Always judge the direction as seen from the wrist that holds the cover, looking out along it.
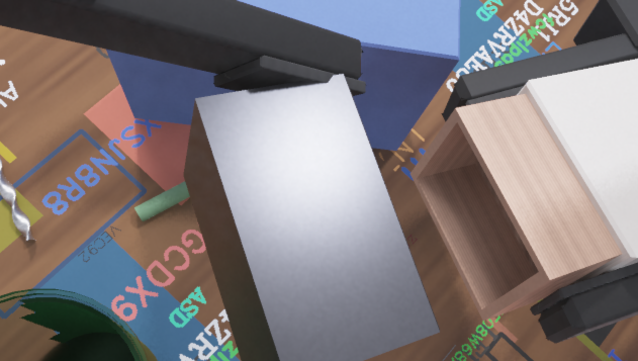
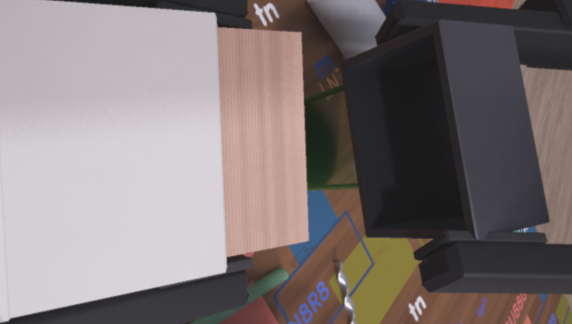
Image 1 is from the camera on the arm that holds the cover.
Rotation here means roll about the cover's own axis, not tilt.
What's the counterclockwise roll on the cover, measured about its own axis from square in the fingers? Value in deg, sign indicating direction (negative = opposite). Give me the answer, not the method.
17
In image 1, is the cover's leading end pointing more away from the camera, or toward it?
away
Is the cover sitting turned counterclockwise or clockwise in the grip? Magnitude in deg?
counterclockwise, 17°
